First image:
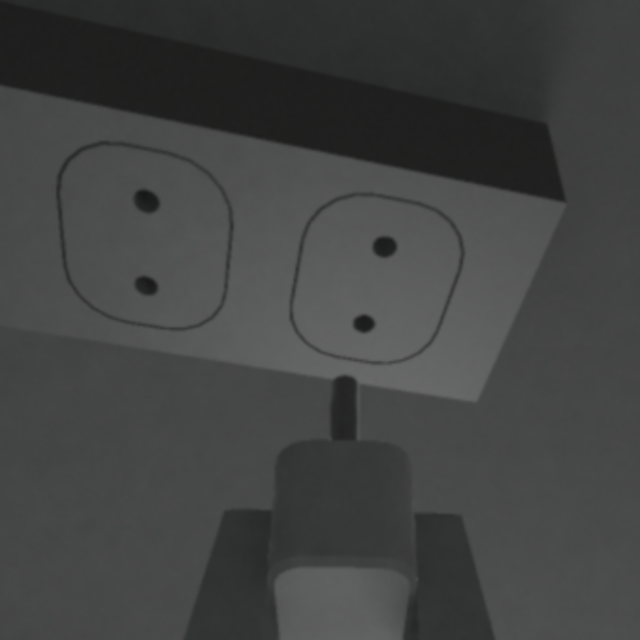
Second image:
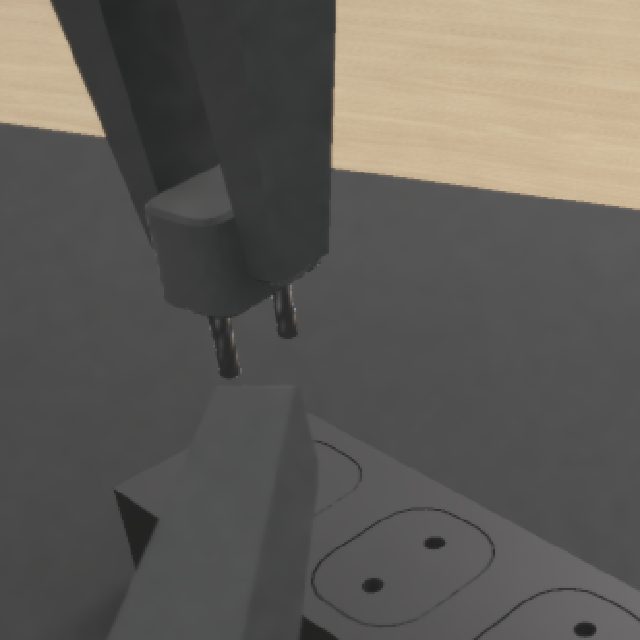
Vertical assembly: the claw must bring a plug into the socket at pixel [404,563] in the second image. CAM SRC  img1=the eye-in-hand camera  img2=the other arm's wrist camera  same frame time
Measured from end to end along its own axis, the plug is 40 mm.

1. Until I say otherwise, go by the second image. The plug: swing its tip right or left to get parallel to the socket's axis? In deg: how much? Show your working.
Tip at [260, 354]
30 mm back along its center line: [237, 230]
If it were straight, that would be at [237, 231]
The difference has a component of 0.5 px left
At about 4.95 px/mm, that's 0.5 / 4.95 = 0.1 mm
Its rear end leans asin(0.1 / 30) = 0° that way
Answer: 0 deg

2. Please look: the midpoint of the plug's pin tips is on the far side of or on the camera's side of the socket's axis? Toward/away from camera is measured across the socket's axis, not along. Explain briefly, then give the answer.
The second image: tip at [260, 354], socket at [404, 563]
The first image: tip at [344, 423], socket at [146, 245]
Let g be the gap along the axis, d the offset away from the second image's camera, and s the offset to the right in the second image
s ≈ -24.2 mm
In the second image it looks 50.1 mm out along the axis: 0.77 g + 0.64 d + 0.03 s = 50.1
In the first image it looks 38.2 mm across the axis (right is positive): 0.91 d - 0.41 s = 38.2
Solving: g = 40.2 mm, d = 31.1 mm
Answer: far side

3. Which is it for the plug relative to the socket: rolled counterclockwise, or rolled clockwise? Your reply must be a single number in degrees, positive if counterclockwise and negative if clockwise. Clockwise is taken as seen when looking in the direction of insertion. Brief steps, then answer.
Across its tip, its midline runs from [224, 379] to [294, 331]
Matched to the socket, that would run from [217, 376] to [301, 334]
So it's rolled about 10° counterclockwise
Answer: 10
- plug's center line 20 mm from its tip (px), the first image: [342, 516]
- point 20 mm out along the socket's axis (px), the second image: [395, 493]
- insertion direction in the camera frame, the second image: [0.01, 0.81, 0.58]
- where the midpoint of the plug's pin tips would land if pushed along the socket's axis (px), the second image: [286, 499]
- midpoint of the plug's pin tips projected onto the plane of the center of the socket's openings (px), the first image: [347, 275]
